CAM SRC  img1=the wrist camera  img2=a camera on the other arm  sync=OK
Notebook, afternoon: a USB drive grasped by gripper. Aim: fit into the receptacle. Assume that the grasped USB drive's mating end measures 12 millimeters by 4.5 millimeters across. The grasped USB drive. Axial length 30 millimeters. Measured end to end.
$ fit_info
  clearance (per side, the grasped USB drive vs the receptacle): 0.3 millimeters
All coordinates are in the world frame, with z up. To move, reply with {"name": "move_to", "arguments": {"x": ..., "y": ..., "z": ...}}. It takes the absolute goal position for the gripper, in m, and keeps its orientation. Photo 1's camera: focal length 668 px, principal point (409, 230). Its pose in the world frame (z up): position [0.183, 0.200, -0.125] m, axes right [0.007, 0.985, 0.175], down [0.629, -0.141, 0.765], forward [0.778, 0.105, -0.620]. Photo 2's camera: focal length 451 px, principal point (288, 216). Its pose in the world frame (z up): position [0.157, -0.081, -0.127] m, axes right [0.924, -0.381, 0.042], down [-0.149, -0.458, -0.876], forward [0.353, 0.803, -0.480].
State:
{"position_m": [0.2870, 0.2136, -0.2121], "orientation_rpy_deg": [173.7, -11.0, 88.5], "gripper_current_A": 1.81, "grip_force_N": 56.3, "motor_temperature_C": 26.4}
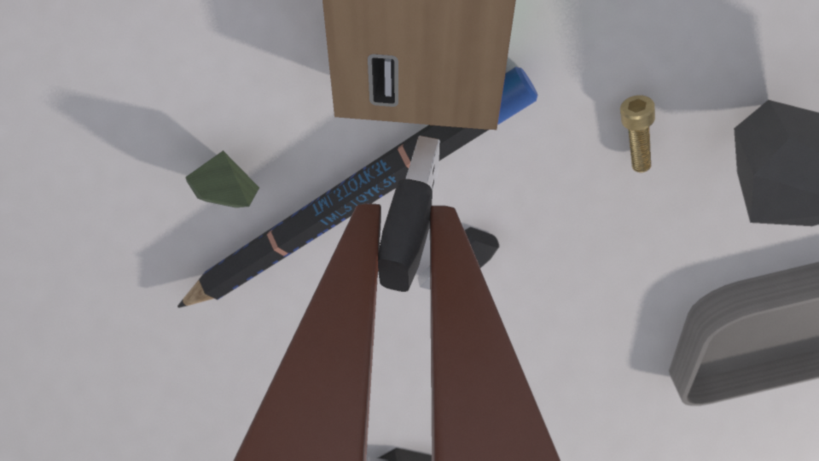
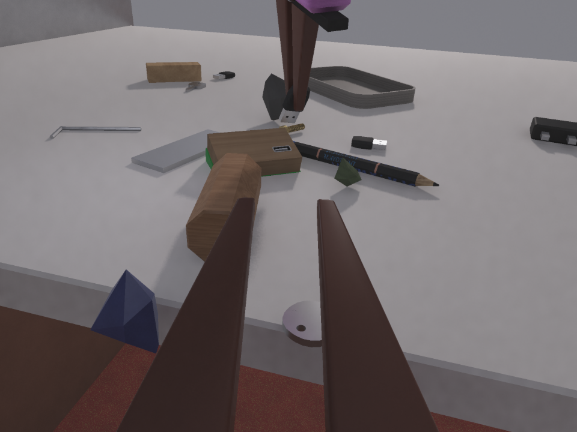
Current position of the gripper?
[0.2870, 0.2136, -0.2121]

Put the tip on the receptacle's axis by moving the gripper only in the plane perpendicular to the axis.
{"name": "move_to", "arguments": {"x": 0.2811, "y": 0.2023, "z": -0.2154}}
